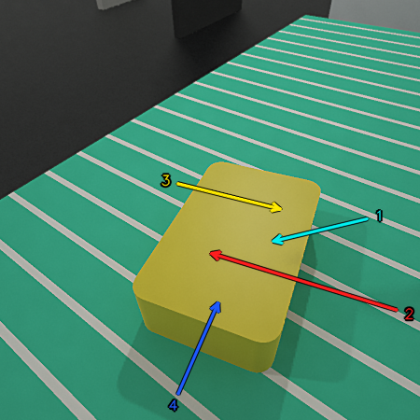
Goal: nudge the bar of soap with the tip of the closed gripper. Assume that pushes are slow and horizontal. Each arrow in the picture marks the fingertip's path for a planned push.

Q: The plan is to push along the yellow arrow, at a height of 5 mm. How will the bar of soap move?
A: It slides, and turns clockwise by about 35° (seen from above).
